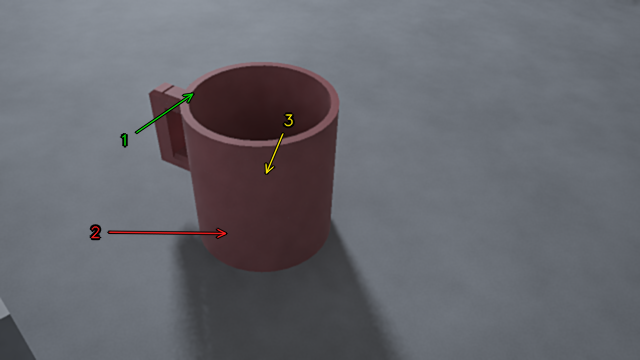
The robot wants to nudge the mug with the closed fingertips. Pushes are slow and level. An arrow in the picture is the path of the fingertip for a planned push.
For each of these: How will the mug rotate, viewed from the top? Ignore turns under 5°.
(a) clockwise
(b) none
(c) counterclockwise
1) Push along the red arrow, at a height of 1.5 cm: c
